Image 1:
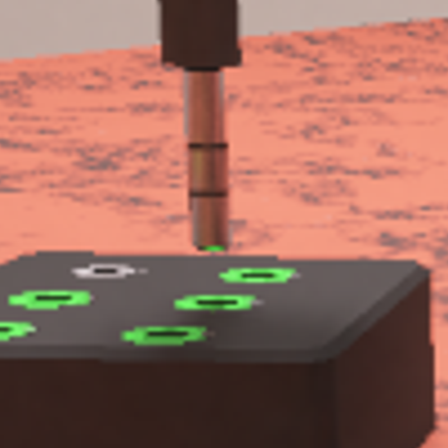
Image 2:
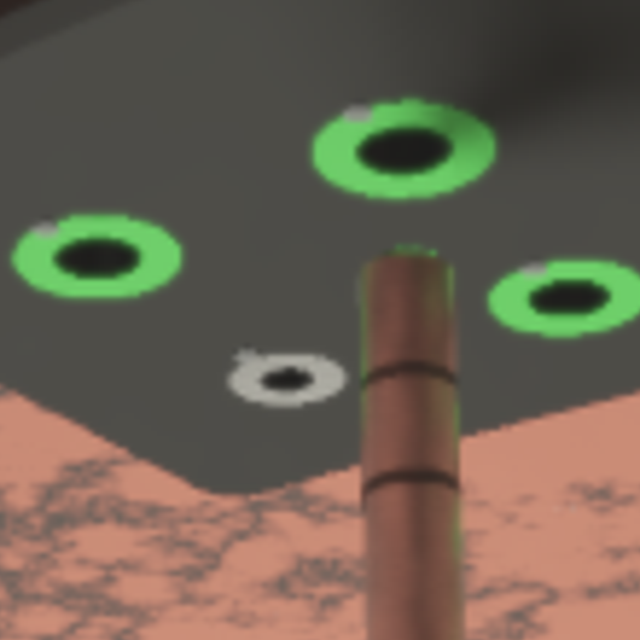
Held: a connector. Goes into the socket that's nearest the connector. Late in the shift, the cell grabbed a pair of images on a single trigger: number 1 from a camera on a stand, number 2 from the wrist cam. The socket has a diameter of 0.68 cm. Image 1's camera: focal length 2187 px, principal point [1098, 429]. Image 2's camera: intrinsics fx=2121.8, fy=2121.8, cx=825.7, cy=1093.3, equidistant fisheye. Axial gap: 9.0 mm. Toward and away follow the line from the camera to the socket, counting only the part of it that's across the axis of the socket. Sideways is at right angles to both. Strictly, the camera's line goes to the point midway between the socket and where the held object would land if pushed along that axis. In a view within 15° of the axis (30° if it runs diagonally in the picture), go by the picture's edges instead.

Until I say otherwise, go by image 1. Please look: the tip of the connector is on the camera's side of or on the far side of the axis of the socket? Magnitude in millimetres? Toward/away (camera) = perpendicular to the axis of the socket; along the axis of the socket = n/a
0.0 mm
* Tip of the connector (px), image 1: [212, 249]
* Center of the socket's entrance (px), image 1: [215, 303]
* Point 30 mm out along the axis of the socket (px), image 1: [205, 120]
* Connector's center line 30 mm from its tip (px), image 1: [201, 64]
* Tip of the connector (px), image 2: [406, 263]
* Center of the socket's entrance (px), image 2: [404, 150]
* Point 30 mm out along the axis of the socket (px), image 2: [411, 552]
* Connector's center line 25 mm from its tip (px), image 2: [415, 611]
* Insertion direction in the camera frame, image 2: [-0.08, -0.99, 0.10]
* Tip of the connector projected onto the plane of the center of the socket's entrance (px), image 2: [405, 150]
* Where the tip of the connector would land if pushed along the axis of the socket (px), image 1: [215, 303]
